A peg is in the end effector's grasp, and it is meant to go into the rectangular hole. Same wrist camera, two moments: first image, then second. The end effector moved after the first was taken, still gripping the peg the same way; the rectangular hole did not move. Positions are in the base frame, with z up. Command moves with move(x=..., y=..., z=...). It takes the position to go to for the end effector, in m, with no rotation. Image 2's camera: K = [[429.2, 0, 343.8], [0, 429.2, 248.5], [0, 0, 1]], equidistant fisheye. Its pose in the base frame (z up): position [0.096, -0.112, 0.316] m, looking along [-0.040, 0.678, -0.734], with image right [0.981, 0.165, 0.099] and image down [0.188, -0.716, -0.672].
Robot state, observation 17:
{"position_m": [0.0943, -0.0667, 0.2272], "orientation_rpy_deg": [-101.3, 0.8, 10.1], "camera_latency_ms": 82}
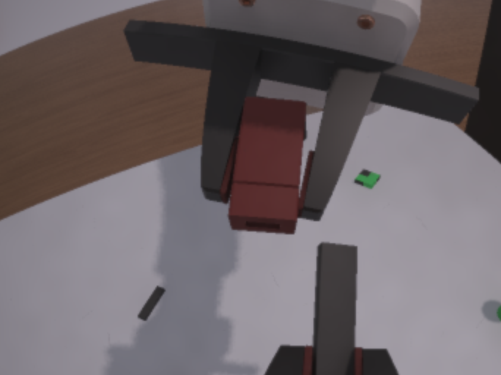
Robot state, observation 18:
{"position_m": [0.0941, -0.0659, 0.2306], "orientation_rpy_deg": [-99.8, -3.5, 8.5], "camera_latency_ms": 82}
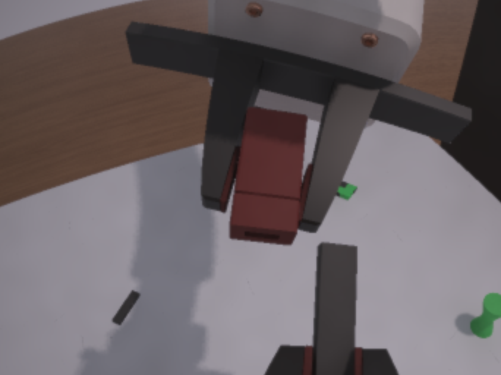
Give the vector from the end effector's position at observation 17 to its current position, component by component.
[-0.0002, 0.0008, 0.0034]
